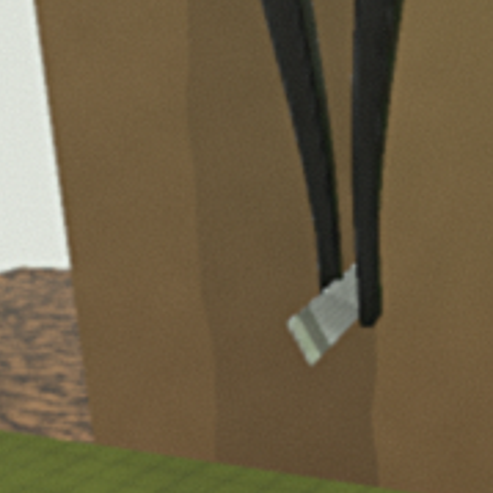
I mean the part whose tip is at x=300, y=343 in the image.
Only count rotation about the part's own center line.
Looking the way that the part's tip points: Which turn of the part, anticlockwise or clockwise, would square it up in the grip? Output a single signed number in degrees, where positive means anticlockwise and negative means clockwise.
28

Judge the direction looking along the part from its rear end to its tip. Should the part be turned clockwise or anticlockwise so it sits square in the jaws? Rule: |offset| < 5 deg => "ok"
anticlockwise
